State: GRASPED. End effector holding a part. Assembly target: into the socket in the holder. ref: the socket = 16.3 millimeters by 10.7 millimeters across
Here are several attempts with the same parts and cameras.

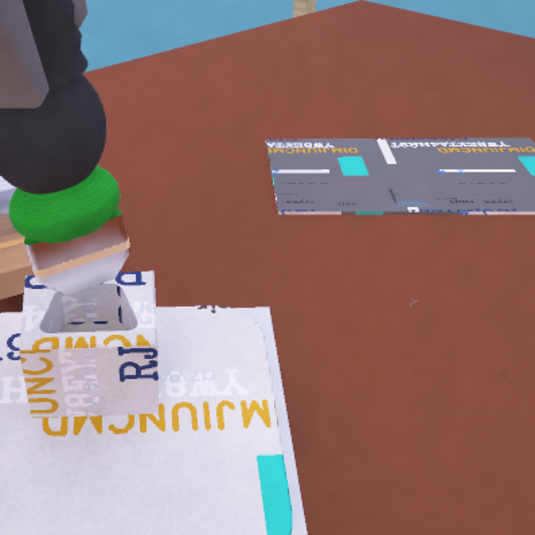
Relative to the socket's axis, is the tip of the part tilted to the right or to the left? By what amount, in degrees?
8° right
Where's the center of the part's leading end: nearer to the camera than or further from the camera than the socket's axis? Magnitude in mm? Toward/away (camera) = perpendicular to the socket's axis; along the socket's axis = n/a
0.2 mm further
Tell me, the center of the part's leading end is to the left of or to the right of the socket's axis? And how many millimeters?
0.1 mm left
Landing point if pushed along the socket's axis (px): [88, 306]

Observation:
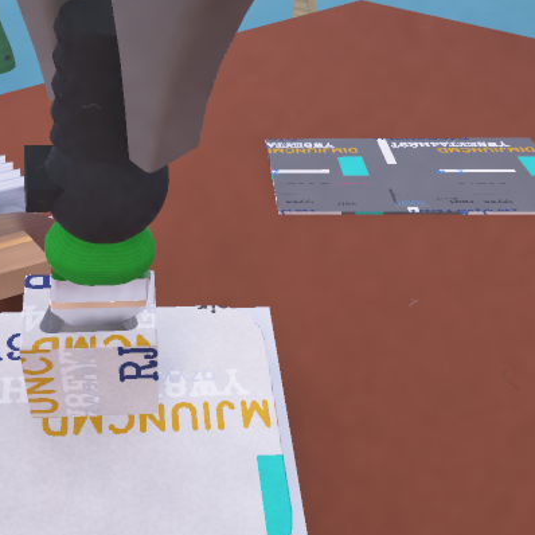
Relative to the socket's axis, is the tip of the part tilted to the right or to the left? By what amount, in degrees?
7° left
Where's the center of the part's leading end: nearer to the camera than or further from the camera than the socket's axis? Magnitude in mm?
1.7 mm nearer
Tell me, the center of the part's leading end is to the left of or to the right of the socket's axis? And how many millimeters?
0.8 mm right
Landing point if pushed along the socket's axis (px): [94, 314]

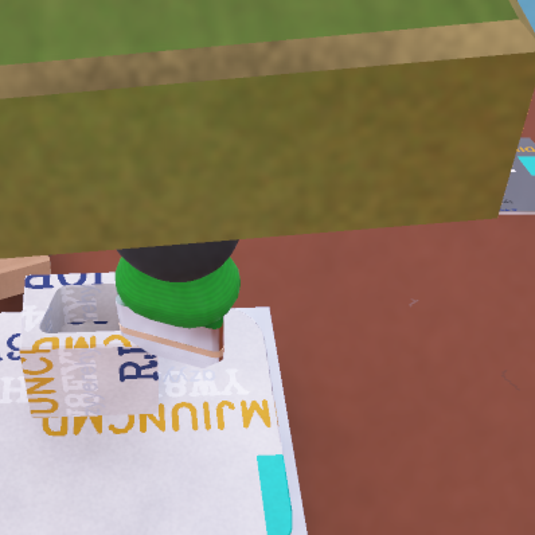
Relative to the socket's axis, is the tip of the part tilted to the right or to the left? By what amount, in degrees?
4° right
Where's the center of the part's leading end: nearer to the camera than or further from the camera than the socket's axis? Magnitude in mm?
17.0 mm nearer
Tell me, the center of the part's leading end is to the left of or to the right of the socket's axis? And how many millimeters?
14.5 mm right
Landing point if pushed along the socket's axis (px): [182, 385]
